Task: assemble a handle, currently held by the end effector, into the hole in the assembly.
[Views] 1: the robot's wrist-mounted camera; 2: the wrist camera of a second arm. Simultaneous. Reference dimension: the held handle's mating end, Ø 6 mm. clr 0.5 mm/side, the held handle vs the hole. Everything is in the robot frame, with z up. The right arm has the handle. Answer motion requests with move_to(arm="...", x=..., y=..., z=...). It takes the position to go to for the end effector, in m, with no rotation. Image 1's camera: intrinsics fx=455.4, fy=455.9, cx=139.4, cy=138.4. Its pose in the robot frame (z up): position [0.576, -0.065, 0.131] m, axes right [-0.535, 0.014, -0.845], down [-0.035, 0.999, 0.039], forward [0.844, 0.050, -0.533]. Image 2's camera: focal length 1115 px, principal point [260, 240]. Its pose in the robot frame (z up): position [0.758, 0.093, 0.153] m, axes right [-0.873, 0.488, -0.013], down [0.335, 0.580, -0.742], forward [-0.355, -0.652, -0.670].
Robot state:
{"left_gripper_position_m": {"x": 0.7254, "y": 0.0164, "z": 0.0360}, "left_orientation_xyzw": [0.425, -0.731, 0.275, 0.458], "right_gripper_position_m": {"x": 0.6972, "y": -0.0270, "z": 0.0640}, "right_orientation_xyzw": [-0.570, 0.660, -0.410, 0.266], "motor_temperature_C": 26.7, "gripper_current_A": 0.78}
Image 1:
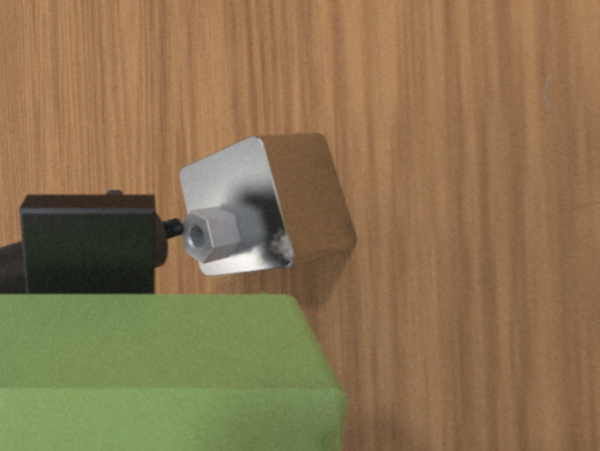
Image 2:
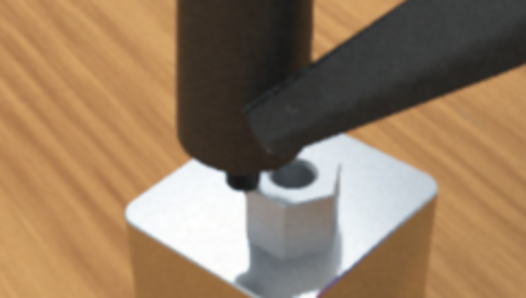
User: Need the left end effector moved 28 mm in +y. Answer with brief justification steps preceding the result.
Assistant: Now at {"x": 0.7254, "y": 0.0164, "z": 0.0360}
Move by {"x": 0.0000, "y": 0.0280, "z": 0.0000}
x: 0.7254 + 0.0000 = 0.7254
y: 0.0164 + 0.0280 = 0.0444
z: 0.0360 + 0.0000 = 0.0360
=> move_to(arm="left", x=0.7254, y=0.0444, z=0.0360)
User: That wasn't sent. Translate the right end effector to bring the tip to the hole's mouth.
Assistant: move_to(arm="right", x=0.6891, y=-0.0252, z=0.0635)
